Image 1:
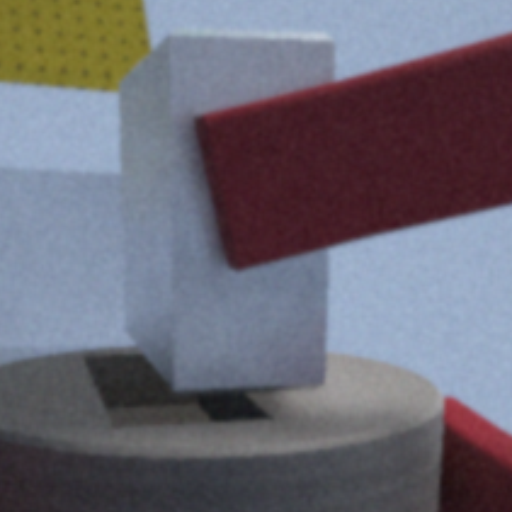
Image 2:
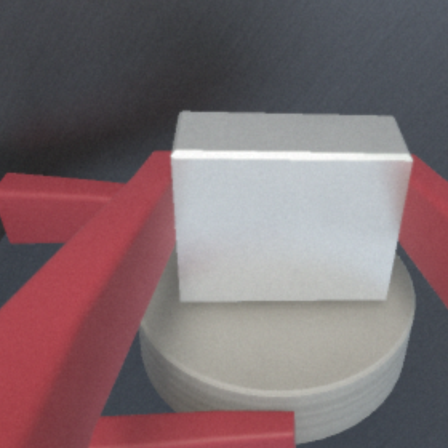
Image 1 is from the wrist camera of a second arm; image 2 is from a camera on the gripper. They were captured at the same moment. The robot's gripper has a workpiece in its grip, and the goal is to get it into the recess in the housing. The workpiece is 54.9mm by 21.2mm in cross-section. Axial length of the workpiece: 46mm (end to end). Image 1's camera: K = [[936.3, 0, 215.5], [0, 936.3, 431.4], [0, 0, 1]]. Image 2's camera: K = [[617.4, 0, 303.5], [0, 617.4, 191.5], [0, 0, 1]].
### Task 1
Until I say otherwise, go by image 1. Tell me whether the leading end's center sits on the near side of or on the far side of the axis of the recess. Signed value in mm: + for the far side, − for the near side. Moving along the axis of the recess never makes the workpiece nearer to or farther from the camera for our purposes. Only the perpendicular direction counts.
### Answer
1.3

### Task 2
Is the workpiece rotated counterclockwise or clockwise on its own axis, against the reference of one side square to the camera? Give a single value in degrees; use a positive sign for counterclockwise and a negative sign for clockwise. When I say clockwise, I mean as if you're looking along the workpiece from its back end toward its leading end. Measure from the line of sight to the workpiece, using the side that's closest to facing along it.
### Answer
11.8
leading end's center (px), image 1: (209, 359)
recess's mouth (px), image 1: (163, 382)
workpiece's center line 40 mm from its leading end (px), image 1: (208, 101)
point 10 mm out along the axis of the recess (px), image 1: (162, 321)
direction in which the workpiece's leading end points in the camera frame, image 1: [0.00, 0.97, 0.25]
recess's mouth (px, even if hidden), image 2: (281, 267)
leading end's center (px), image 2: (282, 276)
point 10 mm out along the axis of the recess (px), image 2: (282, 241)
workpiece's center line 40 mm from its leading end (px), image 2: (290, 154)
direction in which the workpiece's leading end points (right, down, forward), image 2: [-0.07, 0.82, 0.56]
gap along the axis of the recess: 3.6 mm
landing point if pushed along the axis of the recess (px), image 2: (282, 285)
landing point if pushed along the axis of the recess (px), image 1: (209, 380)
